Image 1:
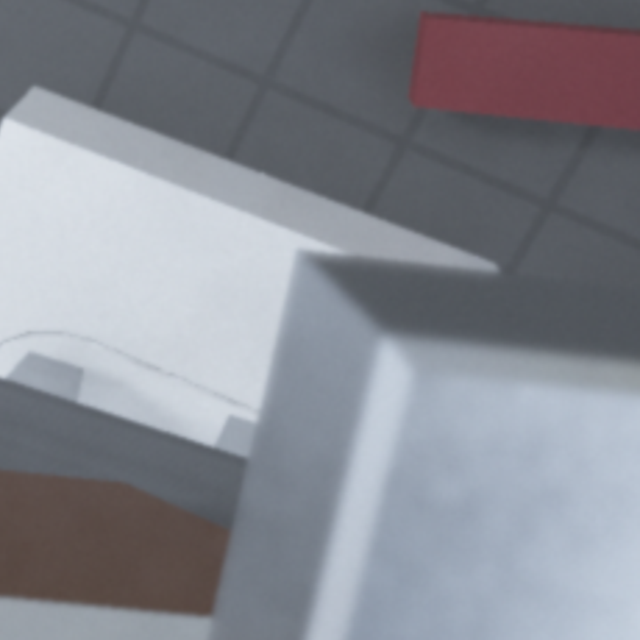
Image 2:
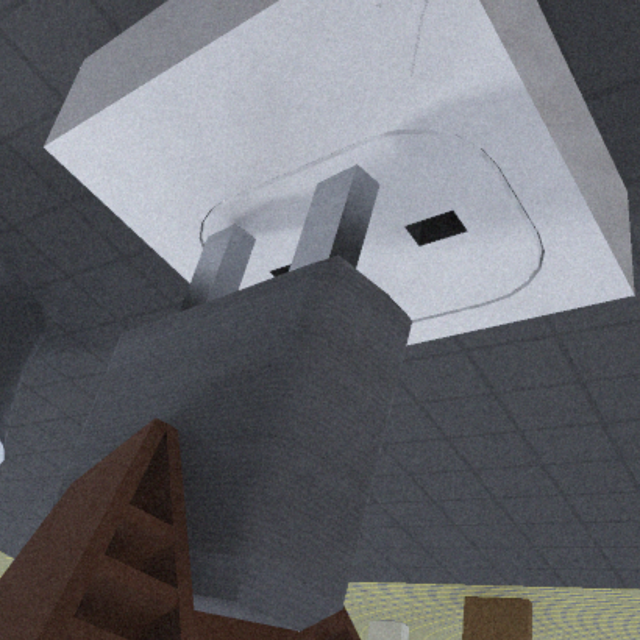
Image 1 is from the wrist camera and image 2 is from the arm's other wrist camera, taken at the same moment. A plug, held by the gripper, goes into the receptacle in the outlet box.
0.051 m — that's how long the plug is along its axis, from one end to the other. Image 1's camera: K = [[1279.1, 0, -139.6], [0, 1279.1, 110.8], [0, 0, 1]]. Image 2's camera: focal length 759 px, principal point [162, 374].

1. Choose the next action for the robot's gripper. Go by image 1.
Tilt the plug's rear end 8.7 deg to the right, pivoting on its tip. Twist it 10.5 deg clockwise, as seen from its rear end. Shift the plug 0.6 mm to the left and 14.8 mm away from the viewer. Then slide it straight in.
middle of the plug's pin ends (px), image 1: [152, 405]
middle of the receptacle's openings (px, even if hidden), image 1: [125, 509]
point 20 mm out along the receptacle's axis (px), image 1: [104, 609]
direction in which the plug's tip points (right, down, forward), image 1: [0.44, -0.18, 0.88]
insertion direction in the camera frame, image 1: [0.30, -0.20, 0.93]
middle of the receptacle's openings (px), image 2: [360, 252]
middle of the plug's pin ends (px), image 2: [285, 210]
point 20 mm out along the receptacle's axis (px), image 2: [341, 371]
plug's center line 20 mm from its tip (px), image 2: [240, 343]
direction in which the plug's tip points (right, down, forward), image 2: [0.33, -0.87, 0.36]
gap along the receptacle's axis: 3.8 mm
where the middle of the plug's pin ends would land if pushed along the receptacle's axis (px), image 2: [290, 189]
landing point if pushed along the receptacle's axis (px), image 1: [155, 391]
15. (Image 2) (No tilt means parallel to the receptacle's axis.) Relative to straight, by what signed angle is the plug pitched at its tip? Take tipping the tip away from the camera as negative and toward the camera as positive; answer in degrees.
+7.1°
